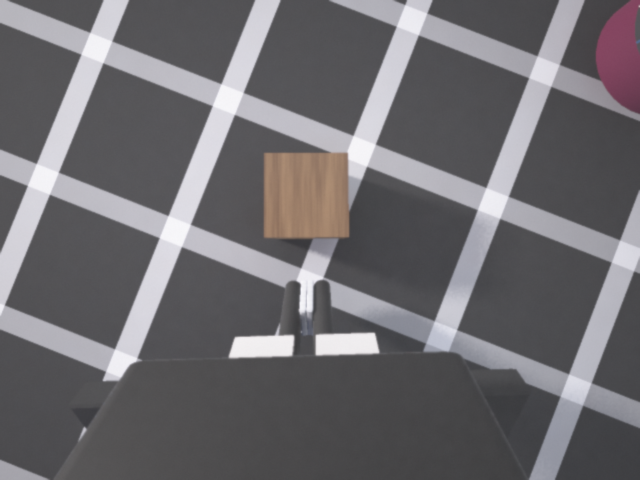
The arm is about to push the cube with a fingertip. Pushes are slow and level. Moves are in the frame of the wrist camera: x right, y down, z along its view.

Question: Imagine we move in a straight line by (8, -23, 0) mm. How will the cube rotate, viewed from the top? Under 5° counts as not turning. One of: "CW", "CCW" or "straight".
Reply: CCW
